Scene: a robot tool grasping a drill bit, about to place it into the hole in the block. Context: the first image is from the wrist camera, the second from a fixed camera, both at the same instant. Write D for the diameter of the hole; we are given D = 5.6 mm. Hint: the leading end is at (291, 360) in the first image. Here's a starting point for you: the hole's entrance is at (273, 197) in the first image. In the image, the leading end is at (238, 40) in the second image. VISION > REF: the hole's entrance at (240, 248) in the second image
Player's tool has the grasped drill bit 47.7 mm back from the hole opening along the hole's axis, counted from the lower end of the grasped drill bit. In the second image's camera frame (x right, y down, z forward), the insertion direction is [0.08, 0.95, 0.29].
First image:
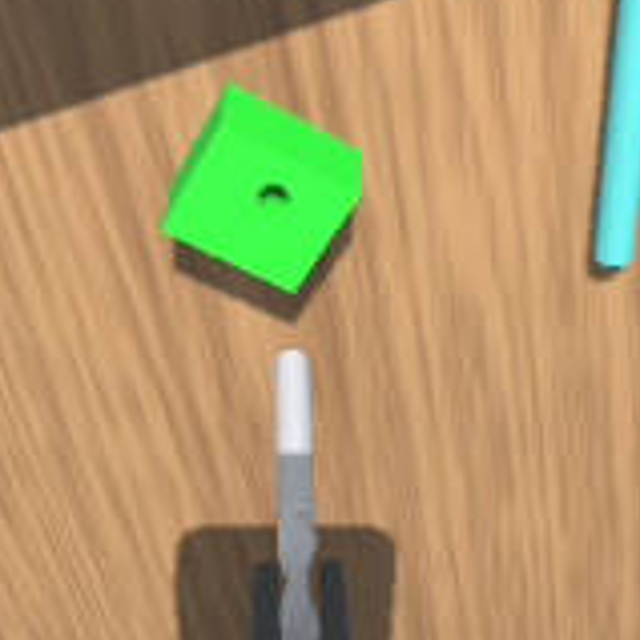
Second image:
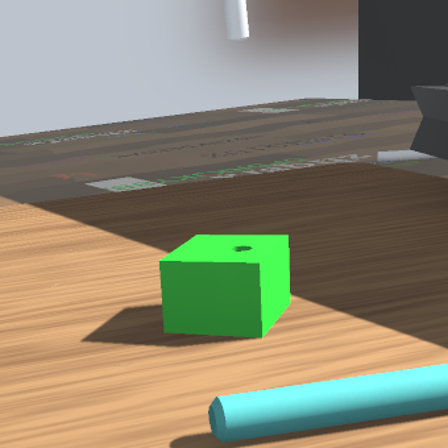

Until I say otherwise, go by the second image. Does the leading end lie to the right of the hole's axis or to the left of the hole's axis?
right
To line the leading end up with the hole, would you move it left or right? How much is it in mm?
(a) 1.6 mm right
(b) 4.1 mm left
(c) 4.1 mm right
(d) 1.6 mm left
d
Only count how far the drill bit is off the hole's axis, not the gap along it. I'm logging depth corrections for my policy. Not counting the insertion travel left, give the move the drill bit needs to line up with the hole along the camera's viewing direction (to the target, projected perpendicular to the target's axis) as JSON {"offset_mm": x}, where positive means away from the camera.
{"offset_mm": 4.0}
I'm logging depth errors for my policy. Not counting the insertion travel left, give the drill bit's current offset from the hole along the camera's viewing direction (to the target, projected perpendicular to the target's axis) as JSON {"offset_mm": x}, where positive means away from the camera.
{"offset_mm": -4.0}
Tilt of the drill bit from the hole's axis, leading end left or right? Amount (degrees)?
right, 4°
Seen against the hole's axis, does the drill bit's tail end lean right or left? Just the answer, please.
left
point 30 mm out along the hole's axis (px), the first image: (266, 293)
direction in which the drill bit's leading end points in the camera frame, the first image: [-0.05, -0.63, 0.77]
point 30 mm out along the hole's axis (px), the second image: (235, 121)
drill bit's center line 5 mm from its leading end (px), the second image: (236, 16)
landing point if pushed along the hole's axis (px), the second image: (247, 252)
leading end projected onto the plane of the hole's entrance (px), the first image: (297, 195)
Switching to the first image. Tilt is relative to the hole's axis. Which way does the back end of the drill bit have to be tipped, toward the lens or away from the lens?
Toward the lens
